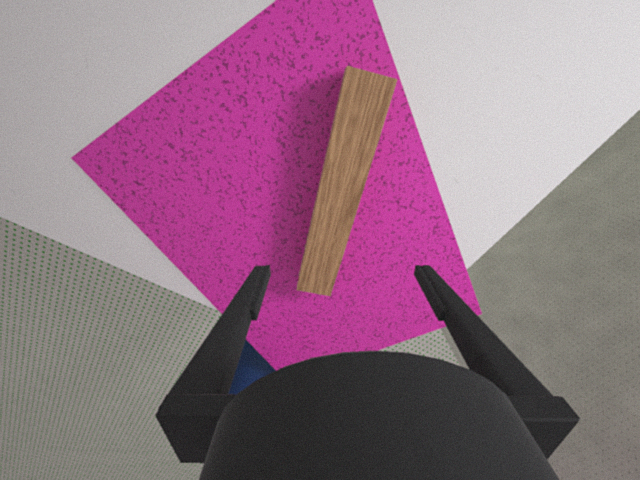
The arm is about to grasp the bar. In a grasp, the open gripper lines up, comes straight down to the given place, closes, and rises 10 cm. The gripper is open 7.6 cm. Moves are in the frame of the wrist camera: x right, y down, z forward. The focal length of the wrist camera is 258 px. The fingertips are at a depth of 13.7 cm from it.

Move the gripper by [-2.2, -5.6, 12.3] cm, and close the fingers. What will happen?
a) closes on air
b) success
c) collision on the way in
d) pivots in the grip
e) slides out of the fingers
c
